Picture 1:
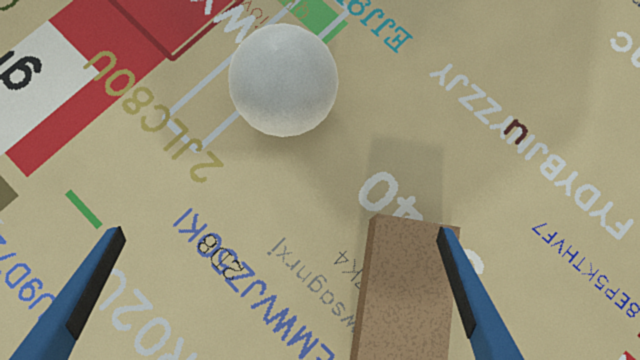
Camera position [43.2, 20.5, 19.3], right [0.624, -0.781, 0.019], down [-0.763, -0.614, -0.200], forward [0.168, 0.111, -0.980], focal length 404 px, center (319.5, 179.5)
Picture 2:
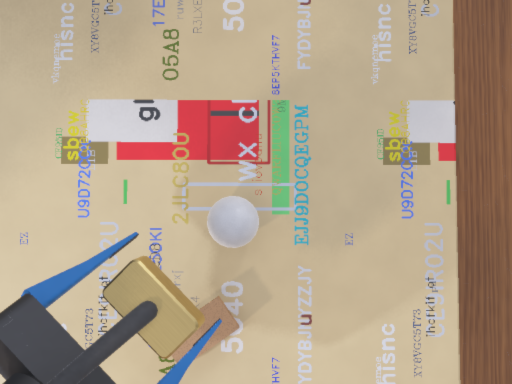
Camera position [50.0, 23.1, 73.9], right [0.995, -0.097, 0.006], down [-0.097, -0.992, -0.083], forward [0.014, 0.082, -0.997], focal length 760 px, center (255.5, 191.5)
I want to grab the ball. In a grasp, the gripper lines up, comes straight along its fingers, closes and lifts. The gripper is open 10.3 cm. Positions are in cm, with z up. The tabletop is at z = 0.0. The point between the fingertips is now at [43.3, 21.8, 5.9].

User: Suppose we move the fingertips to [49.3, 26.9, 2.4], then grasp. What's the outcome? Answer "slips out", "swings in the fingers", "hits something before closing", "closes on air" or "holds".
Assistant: holds
